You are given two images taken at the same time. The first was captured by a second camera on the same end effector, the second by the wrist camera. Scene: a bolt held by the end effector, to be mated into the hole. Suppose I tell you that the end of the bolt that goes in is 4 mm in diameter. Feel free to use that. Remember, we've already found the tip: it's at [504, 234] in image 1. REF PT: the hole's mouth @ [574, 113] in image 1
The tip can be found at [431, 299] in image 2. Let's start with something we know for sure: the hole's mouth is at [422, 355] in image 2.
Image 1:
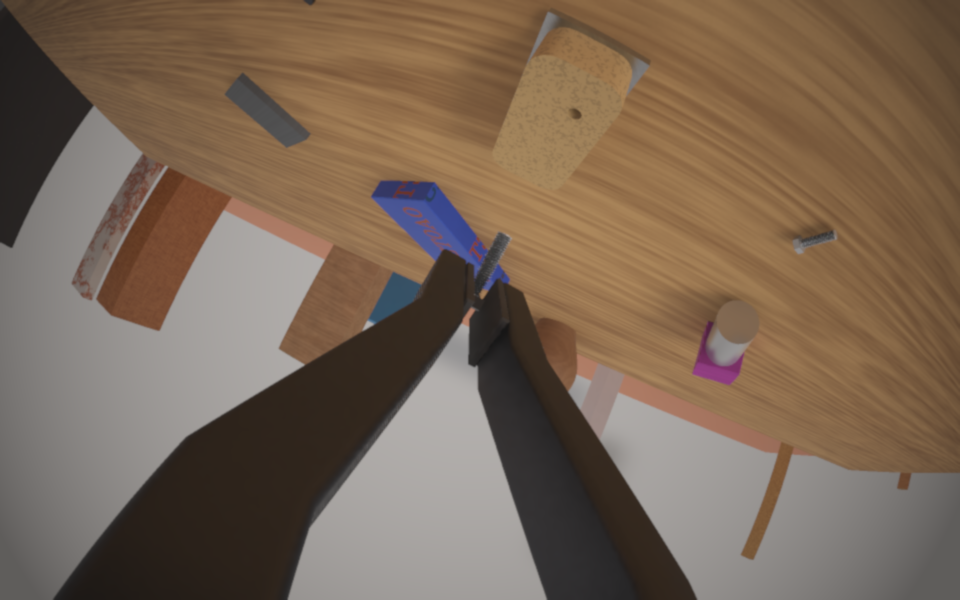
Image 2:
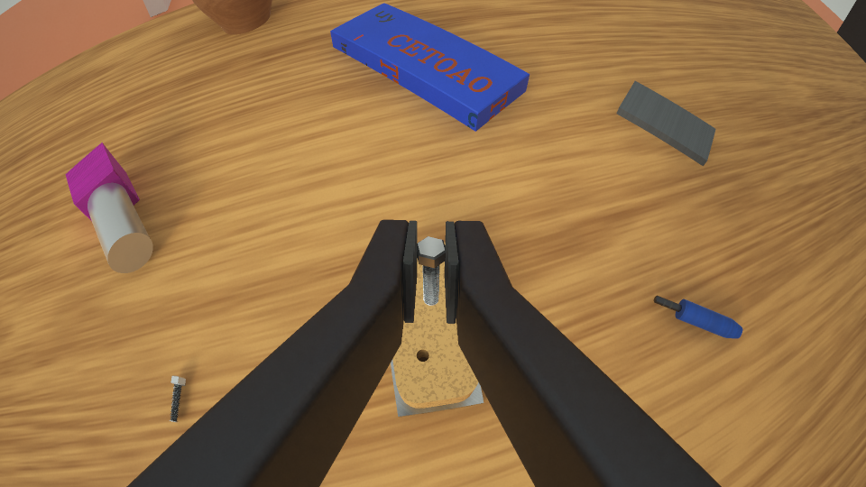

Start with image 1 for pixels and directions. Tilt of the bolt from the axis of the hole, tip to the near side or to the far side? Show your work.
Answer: If it were straight, the bolt would be seen about 65° from end-on
It's seen about 80° from end-on
Its rear end leans 80 - 65 = 15° to the far side, so its tip points to the near side
Answer: Near side
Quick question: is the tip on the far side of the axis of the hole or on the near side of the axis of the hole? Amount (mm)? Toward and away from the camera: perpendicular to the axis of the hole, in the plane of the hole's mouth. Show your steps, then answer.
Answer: Image 1: tip at [504, 234], hole at [574, 113]
Image 2: tip at [431, 299], hole at [422, 355]
Let g be the gap along the axis, d the offset away from image 1's camera, and s the offset to the right in image 1
s ≈ -3.5 mm
In image 1 it looks 33.2 mm out along the axis: 0.7 g + 0.71 d + 0.02 s = 33.2
In image 2 it looks 14.0 mm out along the axis: 0.23 g + 0.96 d - 0.18 s = 14.0
Solving: g = 44.1 mm, d = 3.4 mm
Answer: Far side, 3.4 mm
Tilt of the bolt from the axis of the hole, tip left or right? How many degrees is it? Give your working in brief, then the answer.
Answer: Tip at [504, 234]
10 mm back along its center line: [485, 270]
If it were straight, that would be at [488, 269]
The difference has a component of 2.4 px left
At about 4.2 px/mm, that's 2.4 / 4.2 = 0.6 mm
Its rear end leans asin(0.6 / 10) = 3° that way, so its tip points right
Answer: Right, 3°
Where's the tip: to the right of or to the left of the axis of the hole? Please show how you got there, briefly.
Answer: Tip at [504, 234], hole at [574, 113]
Gap along the axis ≈ 44.0 mm
Pushed straight in, it lands at [560, 115]
Its miss has a component of 12.0 px left
Scale that way ≈ 3.41 px/mm
Offset = 12.0 / 3.41 = 3.5 mm
Answer: Left
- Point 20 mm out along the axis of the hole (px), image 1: [553, 162]
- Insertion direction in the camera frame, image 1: [0.41, -0.87, 0.26]
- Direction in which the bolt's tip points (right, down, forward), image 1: [0.47, -0.88, 0.00]
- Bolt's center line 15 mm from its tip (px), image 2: [431, 260]
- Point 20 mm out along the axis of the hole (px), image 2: [422, 340]
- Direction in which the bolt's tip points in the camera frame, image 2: [0.00, 0.68, 0.73]
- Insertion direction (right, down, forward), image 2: [-0.01, 0.47, 0.88]
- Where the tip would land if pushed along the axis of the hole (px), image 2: [430, 344]
